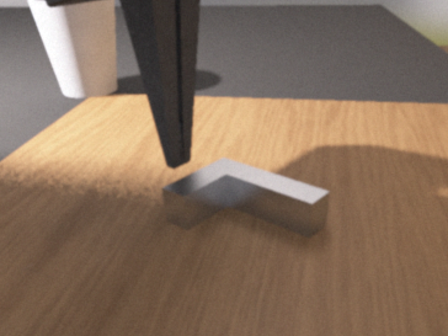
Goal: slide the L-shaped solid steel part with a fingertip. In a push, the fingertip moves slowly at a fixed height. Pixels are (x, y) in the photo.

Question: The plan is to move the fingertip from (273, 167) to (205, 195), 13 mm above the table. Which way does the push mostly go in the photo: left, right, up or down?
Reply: left

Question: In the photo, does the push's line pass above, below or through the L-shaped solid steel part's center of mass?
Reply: Above it

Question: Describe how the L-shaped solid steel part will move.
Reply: It slides, and turns counterclockwise by about 40° (seen from above).
